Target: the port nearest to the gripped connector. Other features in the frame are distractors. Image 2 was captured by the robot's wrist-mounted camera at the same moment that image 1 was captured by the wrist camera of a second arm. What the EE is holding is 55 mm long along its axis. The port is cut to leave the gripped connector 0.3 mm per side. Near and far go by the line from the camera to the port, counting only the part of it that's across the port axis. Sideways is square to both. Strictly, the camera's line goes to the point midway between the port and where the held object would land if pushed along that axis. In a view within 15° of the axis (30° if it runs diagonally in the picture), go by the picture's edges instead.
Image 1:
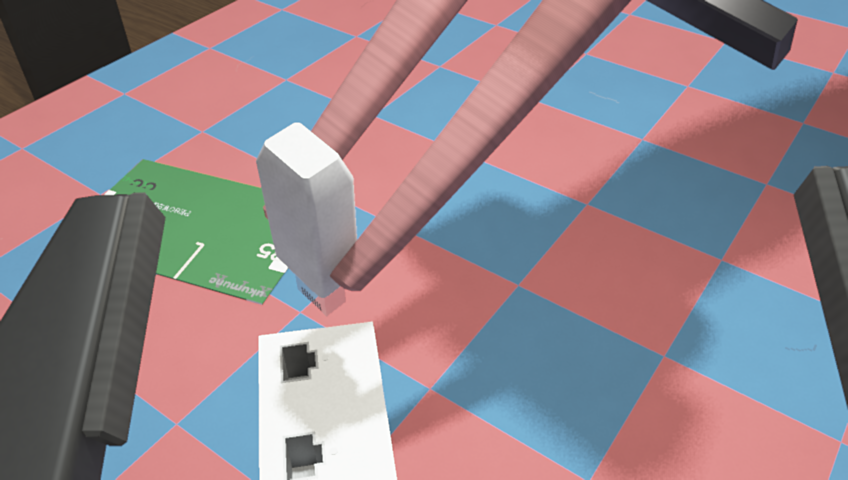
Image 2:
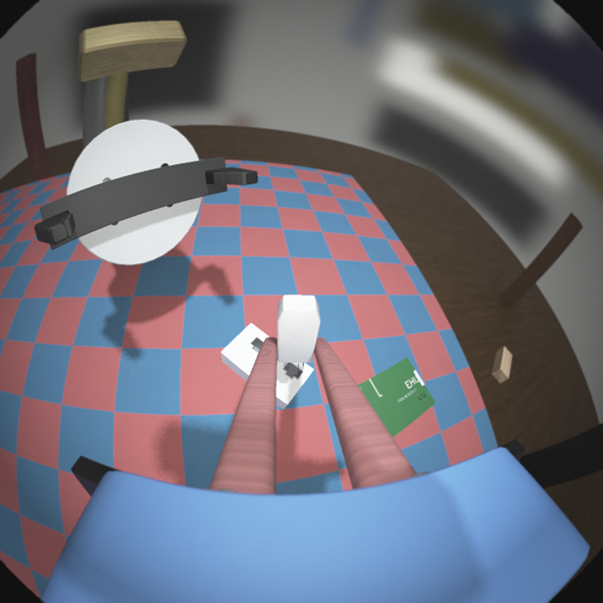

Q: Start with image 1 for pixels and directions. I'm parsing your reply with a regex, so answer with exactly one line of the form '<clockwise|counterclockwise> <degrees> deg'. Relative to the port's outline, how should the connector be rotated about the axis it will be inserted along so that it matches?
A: clockwise 36 deg
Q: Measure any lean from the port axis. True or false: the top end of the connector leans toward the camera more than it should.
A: True
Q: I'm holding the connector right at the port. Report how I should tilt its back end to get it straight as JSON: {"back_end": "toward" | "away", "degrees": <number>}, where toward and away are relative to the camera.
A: {"back_end": "away", "degrees": 11}
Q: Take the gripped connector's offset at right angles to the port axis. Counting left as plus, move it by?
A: 10 mm
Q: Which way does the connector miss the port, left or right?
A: right
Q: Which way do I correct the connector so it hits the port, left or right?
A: left
